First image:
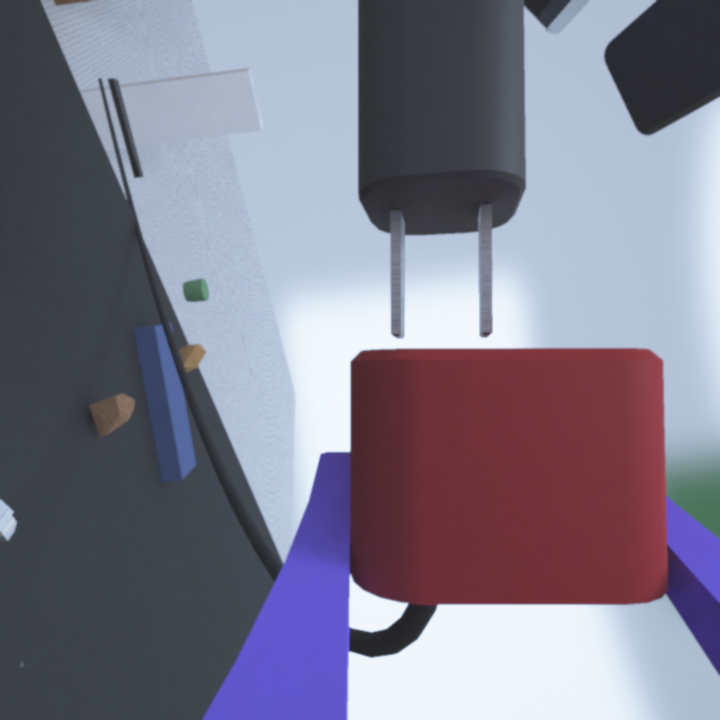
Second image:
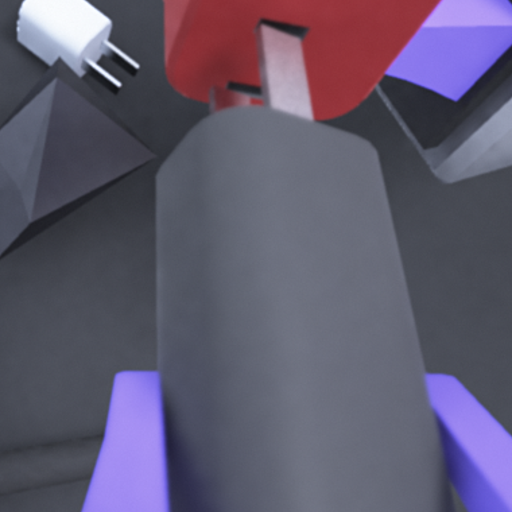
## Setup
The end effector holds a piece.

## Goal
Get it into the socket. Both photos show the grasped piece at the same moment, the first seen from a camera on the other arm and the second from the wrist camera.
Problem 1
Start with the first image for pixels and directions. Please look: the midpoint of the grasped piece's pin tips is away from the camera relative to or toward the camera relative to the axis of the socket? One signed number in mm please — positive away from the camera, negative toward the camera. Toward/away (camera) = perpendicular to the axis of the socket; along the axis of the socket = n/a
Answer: 3

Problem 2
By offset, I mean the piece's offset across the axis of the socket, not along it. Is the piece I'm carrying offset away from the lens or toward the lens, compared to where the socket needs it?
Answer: It's offset away from the lens.

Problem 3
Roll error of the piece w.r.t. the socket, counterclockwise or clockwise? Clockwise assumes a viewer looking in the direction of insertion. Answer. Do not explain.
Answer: clockwise

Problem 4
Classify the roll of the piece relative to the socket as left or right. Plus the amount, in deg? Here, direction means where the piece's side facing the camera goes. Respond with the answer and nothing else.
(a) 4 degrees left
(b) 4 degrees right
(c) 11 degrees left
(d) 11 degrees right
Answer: c

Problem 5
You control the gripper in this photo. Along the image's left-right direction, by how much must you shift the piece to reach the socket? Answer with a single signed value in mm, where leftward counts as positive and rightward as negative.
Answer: +1 mm

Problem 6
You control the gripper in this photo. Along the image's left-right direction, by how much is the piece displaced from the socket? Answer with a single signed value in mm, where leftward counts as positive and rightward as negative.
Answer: -1 mm

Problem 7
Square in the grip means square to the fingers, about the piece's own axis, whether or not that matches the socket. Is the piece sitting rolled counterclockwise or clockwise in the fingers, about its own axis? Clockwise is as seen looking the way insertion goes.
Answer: clockwise
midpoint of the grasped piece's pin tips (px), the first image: (441, 337)
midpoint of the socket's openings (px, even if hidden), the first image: (434, 354)
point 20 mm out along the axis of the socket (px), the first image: (433, 214)
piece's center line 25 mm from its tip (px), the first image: (440, 169)
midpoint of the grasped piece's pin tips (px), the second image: (251, 64)
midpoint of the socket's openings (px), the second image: (264, 62)
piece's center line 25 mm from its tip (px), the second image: (267, 211)
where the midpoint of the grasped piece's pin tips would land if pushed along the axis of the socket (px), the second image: (250, 51)
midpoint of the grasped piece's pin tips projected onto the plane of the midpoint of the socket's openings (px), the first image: (441, 354)

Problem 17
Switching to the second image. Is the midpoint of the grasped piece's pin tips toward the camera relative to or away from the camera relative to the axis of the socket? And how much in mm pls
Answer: toward, 3 mm

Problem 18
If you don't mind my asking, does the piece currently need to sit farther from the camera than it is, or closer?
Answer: farther

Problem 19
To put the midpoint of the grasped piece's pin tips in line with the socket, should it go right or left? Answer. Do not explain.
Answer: right

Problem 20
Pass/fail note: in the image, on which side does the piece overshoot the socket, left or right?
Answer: Left
